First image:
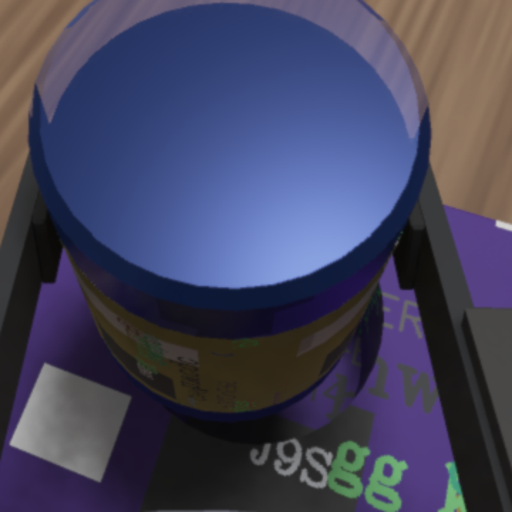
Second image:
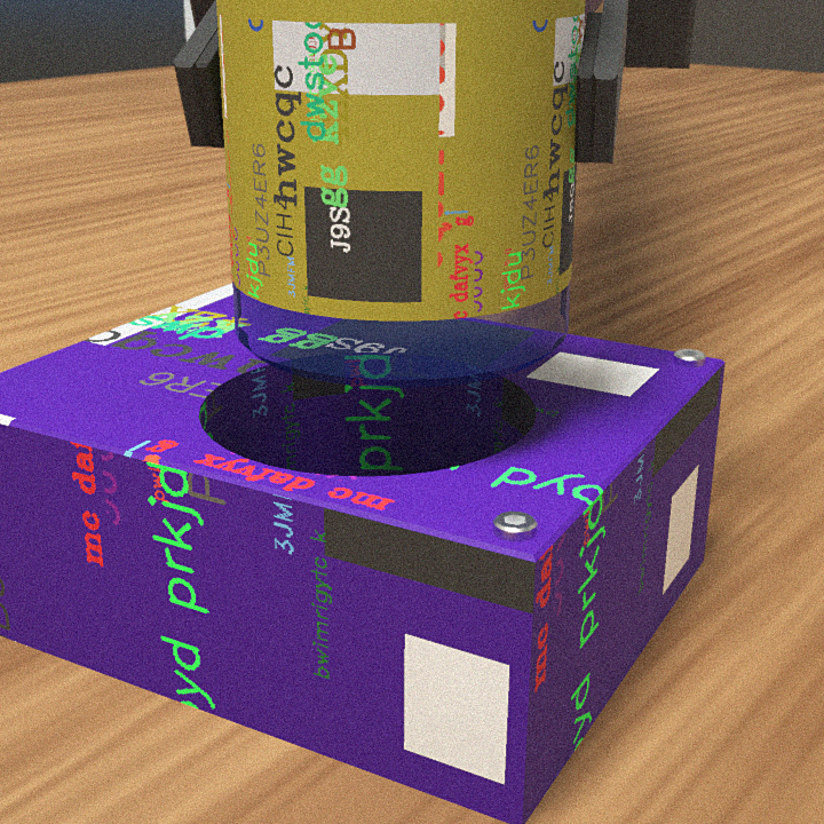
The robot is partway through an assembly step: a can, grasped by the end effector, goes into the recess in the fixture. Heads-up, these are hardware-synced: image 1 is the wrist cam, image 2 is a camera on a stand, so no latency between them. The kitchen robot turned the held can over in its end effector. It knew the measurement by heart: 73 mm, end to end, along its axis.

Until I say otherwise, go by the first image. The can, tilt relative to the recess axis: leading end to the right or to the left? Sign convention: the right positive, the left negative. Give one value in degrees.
0

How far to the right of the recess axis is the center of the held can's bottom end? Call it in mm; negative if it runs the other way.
-6

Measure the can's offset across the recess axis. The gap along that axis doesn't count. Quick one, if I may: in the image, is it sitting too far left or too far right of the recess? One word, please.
left
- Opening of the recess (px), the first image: (250, 298)
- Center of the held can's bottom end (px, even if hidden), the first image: (224, 277)
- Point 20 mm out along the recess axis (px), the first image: (253, 267)
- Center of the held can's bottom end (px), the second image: (401, 334)
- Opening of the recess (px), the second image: (368, 406)
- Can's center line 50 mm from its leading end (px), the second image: (401, 20)
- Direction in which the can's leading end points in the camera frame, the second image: [0.00, 0.93, 0.37]
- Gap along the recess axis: 13 mm
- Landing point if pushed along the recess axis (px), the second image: (401, 409)
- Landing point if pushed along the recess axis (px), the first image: (224, 298)

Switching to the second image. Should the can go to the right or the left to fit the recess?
It should go to the left.

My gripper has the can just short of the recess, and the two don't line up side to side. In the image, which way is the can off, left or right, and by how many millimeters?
Right, 6 mm
